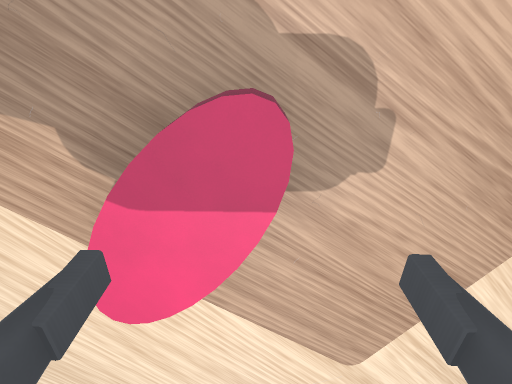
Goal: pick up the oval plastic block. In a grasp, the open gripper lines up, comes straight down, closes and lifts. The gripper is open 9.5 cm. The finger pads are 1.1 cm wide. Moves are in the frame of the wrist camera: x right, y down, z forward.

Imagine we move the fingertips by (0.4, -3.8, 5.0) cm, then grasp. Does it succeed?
No.

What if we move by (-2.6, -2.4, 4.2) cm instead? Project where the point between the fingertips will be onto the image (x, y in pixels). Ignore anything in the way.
(200, 192)

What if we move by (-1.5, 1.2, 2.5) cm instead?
(218, 280)

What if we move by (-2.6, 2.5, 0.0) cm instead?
(175, 346)
